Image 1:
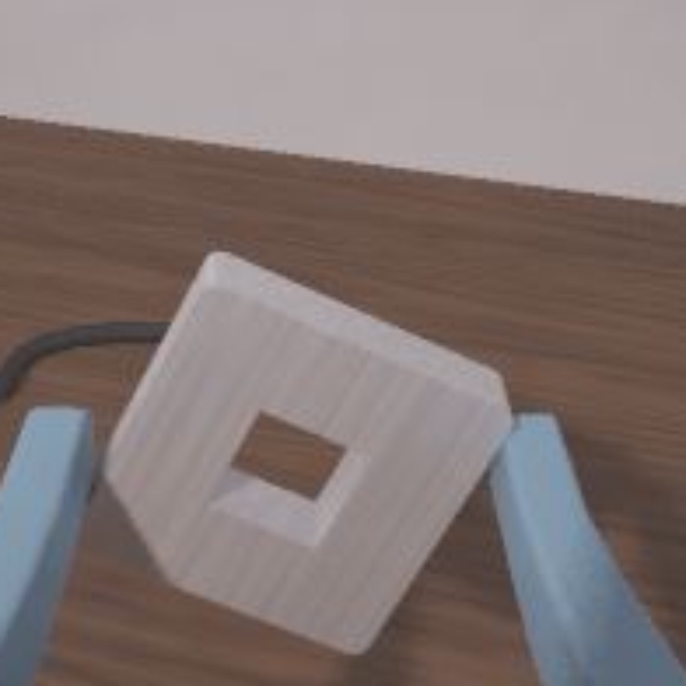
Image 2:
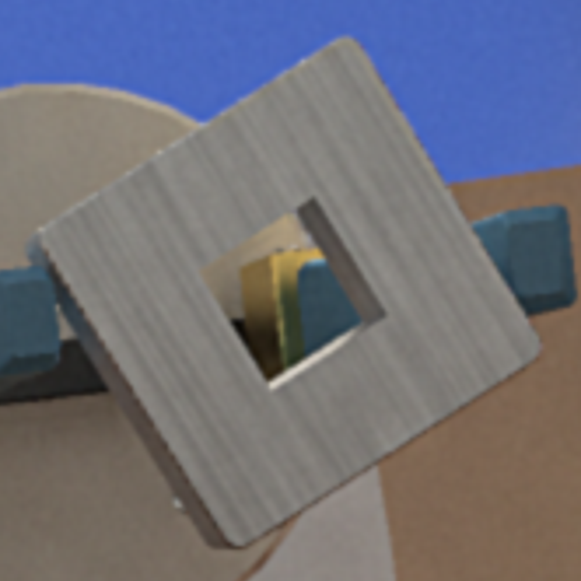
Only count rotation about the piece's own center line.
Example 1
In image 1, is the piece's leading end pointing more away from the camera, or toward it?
Away
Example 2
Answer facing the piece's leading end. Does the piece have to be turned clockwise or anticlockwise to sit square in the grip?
Clockwise
